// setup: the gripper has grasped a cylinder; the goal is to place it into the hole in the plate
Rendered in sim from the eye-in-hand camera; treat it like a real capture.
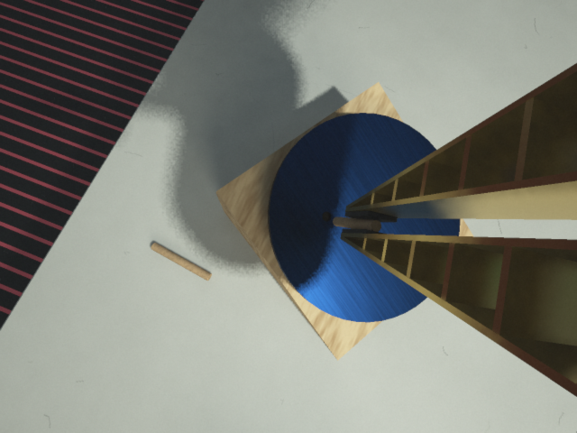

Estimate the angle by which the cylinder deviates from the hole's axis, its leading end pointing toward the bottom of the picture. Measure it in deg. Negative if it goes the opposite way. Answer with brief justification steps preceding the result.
Leading end at x=337, y=221
30 mm back along its center line: x=363, y=224
If it were straight, that would be at x=364, y=220
The difference has a component of 4.1 px toward the bottom of the picture
At about 2.35 px/mm, that's 4.1 / 2.35 = 1.7 mm
Its tail end leans asin(1.7 / 30) = 3° that way, so its leading end points toward the top of the picture
=> -3
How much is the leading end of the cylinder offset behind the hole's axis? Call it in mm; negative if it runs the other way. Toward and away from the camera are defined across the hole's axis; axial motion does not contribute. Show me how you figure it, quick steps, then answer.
Leading end at x=337, y=221, hole at x=326, y=216
Gap along the axis ≈ 6.2 mm
Pushed straight in, it lands at x=332, y=221
Its miss has a component of 5.6 px away from the viewer
Scale that way ≈ 1.79 px/mm
Offset = 5.6 / 1.79 = 3.1 mm
=> 3.1
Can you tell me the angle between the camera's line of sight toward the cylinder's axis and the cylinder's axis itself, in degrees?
22°
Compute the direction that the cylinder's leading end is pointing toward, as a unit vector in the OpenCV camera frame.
[-0.25, -0.03, 0.97]
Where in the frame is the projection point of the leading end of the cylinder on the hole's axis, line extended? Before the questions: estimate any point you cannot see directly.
x=331, y=216
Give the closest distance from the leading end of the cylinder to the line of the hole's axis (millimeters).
4.2 mm
